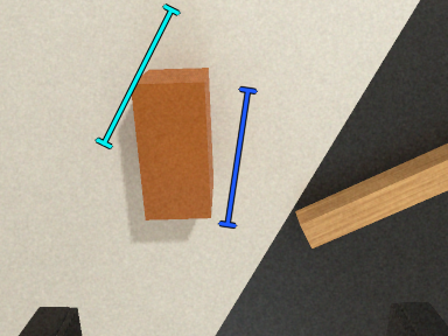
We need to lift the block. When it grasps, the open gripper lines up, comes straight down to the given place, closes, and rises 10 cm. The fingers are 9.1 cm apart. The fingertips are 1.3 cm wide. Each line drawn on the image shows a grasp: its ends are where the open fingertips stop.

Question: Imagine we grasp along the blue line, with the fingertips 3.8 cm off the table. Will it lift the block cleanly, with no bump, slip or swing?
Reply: No.
